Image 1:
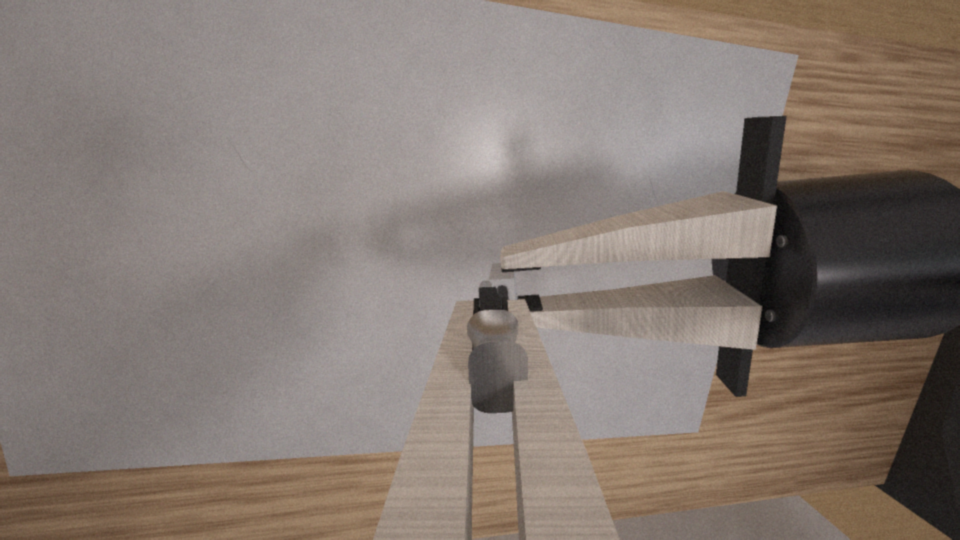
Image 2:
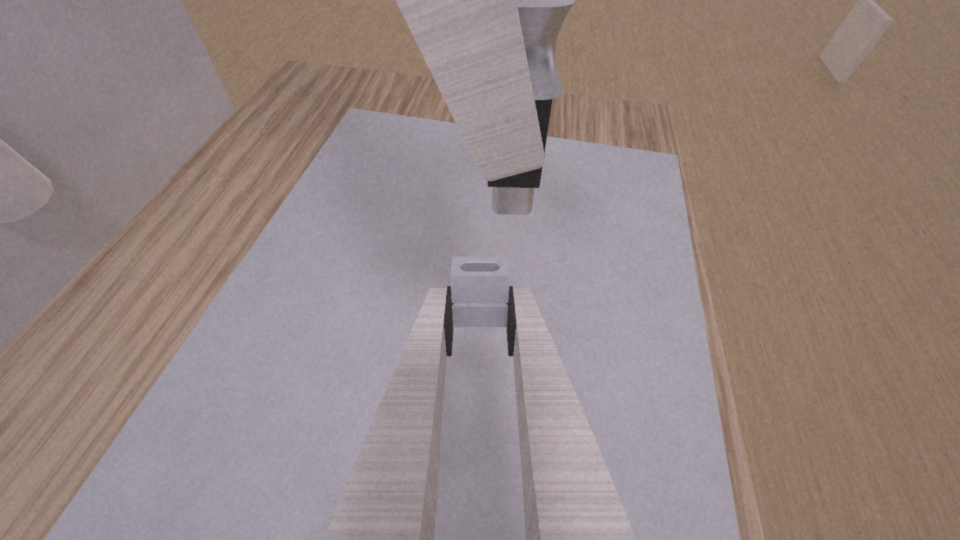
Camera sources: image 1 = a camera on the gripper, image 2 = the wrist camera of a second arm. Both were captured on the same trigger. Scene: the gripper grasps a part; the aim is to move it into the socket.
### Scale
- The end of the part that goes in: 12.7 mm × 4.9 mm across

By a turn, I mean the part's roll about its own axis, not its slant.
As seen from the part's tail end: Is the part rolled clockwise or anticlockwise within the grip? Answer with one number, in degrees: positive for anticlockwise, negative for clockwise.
0
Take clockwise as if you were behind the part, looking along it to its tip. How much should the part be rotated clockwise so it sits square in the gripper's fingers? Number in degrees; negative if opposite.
0
